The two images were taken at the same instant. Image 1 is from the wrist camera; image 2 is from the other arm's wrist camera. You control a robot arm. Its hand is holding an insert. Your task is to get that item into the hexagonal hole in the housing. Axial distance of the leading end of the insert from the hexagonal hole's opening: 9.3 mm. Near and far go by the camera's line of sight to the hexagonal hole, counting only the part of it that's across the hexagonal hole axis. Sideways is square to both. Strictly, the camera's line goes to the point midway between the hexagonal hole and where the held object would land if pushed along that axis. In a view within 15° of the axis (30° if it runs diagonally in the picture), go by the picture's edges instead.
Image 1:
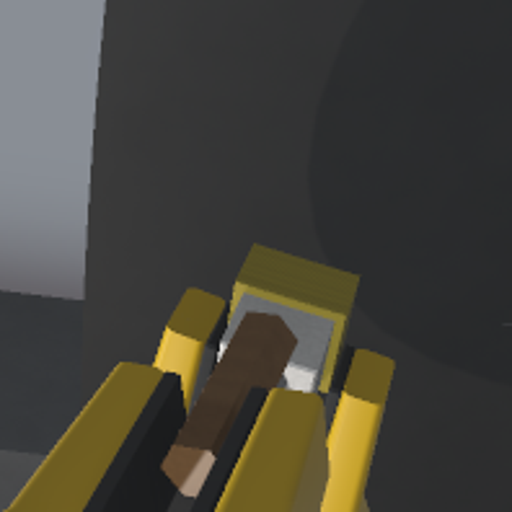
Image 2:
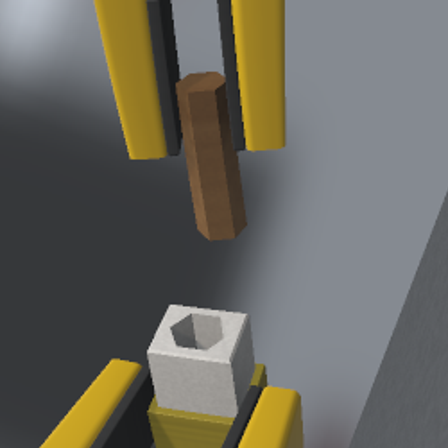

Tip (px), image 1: (266, 337)
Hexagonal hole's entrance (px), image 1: (262, 390)
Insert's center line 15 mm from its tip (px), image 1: (230, 405)
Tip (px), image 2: (222, 227)
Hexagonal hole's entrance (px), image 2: (198, 331)
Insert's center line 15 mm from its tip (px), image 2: (211, 152)
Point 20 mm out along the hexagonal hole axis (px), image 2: (185, 231)
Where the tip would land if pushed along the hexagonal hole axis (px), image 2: (226, 270)
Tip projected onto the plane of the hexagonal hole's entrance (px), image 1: (282, 297)
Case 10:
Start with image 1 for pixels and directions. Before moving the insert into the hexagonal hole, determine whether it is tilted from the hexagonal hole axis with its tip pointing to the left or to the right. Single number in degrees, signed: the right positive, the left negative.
3
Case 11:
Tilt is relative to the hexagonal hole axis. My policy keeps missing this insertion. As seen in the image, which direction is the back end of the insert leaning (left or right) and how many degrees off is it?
Left, 3 degrees
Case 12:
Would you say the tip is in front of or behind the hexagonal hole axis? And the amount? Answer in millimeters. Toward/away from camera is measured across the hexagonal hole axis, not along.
18 mm in front
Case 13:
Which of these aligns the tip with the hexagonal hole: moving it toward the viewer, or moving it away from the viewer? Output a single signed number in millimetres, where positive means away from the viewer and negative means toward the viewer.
18
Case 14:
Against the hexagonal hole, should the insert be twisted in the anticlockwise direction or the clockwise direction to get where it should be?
clockwise
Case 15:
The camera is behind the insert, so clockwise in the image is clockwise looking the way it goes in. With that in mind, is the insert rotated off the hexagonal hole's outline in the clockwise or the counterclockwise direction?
It's rotated off in the counterclockwise direction.
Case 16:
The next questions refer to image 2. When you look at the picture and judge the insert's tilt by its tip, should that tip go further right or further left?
The tip should go further left.
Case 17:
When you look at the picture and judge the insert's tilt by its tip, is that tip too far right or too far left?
The tip is too far right.
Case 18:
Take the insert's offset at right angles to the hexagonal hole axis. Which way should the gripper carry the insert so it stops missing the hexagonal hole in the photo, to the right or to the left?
It should carry it to the left.
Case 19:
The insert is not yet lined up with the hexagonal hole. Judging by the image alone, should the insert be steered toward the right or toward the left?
Toward the left
